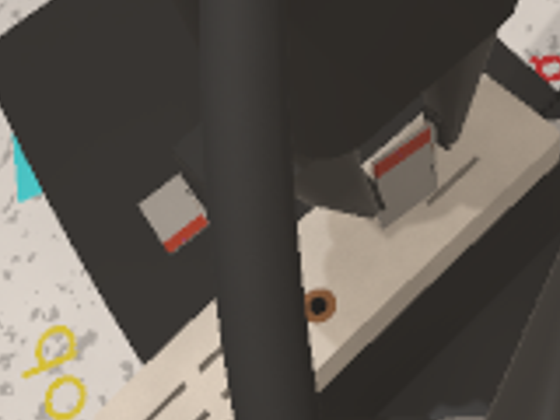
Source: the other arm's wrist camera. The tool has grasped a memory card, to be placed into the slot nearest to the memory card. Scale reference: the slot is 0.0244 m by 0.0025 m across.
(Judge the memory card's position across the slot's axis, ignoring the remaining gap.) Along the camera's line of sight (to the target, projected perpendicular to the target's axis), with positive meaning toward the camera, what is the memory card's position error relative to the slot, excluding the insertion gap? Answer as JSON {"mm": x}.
{"mm": 7.9}

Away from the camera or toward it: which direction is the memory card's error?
Toward the camera.

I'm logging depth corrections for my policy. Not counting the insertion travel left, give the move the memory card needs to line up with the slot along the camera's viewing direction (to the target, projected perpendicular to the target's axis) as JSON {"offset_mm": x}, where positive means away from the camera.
{"offset_mm": 7.9}

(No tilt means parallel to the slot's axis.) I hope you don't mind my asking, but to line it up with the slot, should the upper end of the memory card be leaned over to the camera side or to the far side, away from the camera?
Camera side

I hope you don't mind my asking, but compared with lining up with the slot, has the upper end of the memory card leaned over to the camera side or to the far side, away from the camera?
Far side

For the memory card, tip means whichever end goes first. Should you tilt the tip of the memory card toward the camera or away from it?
away

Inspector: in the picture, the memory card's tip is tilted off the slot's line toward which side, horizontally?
Left

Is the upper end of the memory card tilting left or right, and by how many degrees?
Right, 8 degrees

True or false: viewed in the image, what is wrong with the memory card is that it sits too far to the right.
False

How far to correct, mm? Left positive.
-16.7 mm
